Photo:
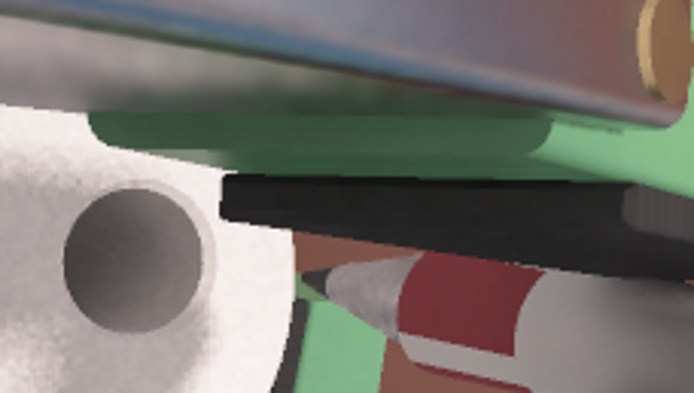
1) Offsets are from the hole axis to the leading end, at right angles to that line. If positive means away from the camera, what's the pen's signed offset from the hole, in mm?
+5.5 mm
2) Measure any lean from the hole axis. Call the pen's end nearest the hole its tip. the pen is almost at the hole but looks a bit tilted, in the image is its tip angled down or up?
its tip is angled up.
